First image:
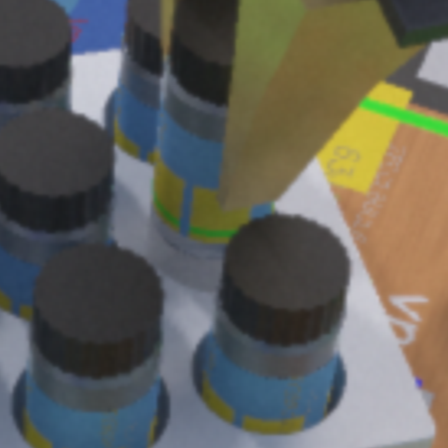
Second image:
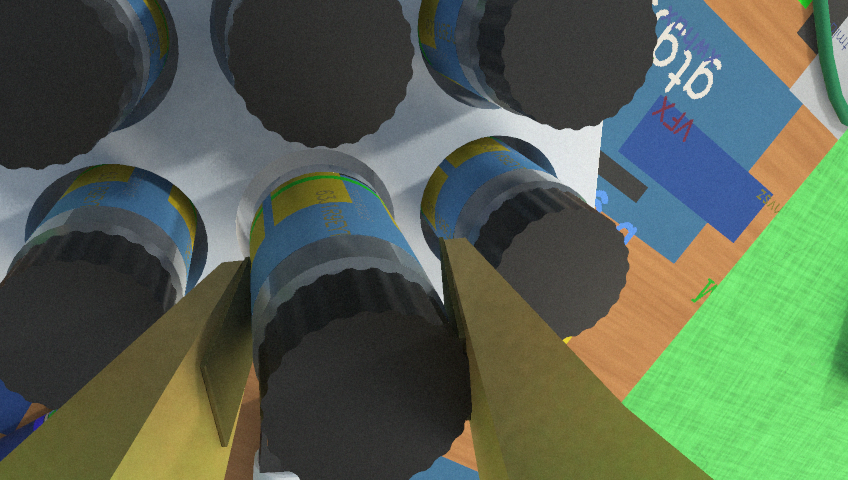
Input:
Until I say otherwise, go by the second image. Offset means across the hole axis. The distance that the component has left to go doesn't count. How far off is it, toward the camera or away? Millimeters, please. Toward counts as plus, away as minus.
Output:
+2.5 mm

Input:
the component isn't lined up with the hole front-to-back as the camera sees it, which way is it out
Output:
forward, toward the camera

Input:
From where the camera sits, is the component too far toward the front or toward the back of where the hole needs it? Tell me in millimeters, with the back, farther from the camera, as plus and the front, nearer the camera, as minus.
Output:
-2.5 mm
